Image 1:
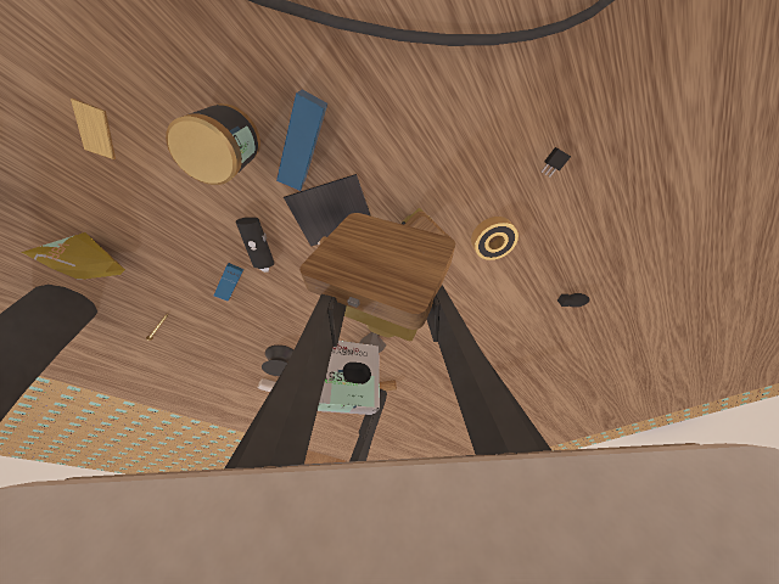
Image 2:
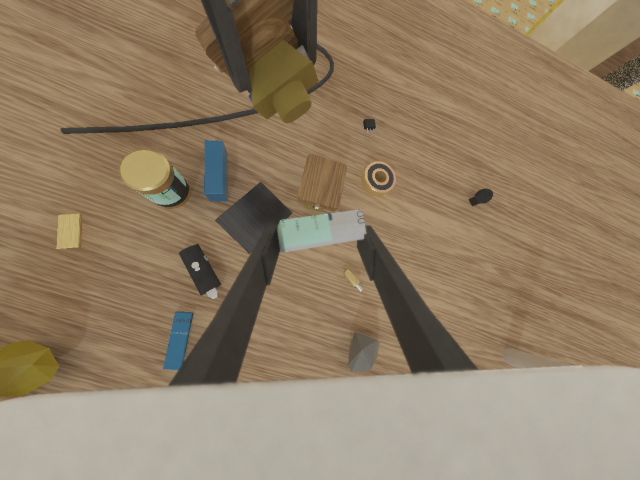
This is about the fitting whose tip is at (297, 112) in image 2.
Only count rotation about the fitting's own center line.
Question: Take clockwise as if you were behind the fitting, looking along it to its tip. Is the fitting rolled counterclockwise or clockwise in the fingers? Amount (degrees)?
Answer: clockwise, 27 degrees
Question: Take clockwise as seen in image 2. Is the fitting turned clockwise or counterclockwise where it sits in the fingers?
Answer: counterclockwise
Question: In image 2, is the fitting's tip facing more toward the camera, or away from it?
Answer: toward
